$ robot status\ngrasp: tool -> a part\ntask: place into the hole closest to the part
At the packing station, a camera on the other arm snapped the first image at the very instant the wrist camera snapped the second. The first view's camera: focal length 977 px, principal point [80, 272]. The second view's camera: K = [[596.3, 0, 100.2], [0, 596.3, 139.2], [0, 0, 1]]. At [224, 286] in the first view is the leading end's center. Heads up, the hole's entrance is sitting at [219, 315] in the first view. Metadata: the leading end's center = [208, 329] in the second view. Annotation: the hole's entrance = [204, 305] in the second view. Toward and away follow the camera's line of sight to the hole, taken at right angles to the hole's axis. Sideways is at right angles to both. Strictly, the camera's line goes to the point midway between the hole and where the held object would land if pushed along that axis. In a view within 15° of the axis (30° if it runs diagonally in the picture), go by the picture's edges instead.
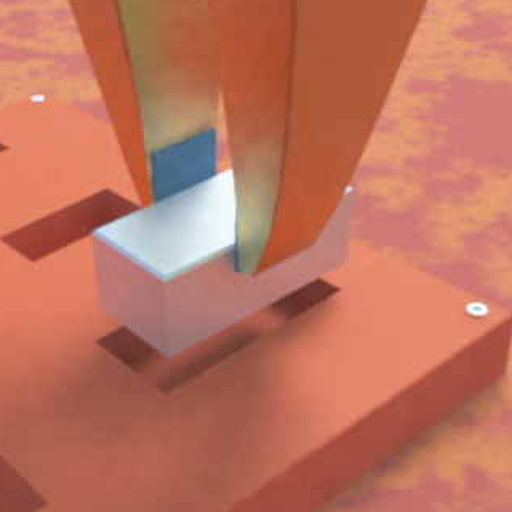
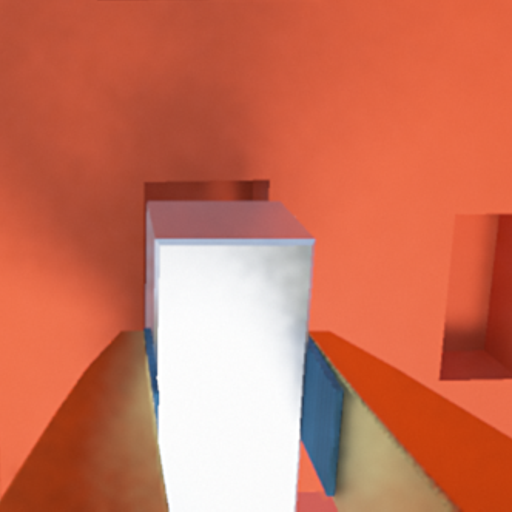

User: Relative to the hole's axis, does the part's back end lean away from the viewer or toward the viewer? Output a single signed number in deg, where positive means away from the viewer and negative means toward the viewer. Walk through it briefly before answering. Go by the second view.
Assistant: Leading end at [208, 329]
20 mm back along its center line: [229, 393]
If it were straight, that would be at [232, 390]
The difference has a component of 1.5 px away from the viewer
At about 5.61 px/mm, that's 1.5 / 5.61 = 0.3 mm
Its back end leans asin(0.3 / 20) = 1° that way, so its leading end points toward the viewer
Final answer: 1
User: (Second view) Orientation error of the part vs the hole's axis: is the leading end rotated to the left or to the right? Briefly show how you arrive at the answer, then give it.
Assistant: Leading end at [208, 329]
20 mm back along its center line: [229, 393]
If it were straight, that would be at [232, 390]
The difference has a component of 4.5 px to the left
At about 6.22 px/mm, that's 4.5 / 6.22 = 0.7 mm
Its back end leans asin(0.7 / 20) = 2° that way, so its leading end points to the right
Final answer: Right
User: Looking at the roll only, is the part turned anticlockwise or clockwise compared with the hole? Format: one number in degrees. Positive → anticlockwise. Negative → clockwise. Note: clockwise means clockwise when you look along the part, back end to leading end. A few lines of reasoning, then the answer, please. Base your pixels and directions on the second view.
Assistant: Across its leading end, its midline runs from [149, 329] to [267, 329]
Matched to the hole, that would run from [149, 329] to [267, 328]
So it's rolled about 0°
Final answer: 0
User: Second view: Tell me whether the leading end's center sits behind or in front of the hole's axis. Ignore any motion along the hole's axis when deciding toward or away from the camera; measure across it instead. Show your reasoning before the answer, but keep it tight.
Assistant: The second view: leading end at [208, 329], hole at [204, 305]
The first view: leading end at [224, 286], hole at [219, 315]
Let g be the gap along the axis, d the offset away from the second view's camera, and s the offset to the right in the second view
s ≈ -1.1 mm
In the second view it looks 4.3 mm out along the axis: 0.47 g + 0.88 d + 0.01 s = 4.3
In the first view it looks 6.3 mm out along the axis: 0.8 g + 0.53 d + 0.28 s = 6.3
Solving: g = 7.8 mm, d = 0.8 mm
Final answer: Behind
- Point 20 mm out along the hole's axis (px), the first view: [215, 240]
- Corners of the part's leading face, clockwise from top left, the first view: [102, 308], [270, 226], [342, 264], [168, 358]
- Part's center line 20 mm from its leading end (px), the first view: [223, 209]
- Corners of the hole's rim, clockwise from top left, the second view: [144, 181], [269, 179], [260, 419], [144, 421]
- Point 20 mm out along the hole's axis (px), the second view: [226, 357]
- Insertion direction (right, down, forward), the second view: [-0.02, -0.18, 0.98]
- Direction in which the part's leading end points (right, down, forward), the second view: [0.01, -0.21, 0.98]
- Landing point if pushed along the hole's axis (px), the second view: [200, 310]
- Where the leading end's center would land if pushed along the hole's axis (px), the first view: [225, 314]
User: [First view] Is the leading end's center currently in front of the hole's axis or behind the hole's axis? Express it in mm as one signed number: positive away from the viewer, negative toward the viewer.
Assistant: 0.2
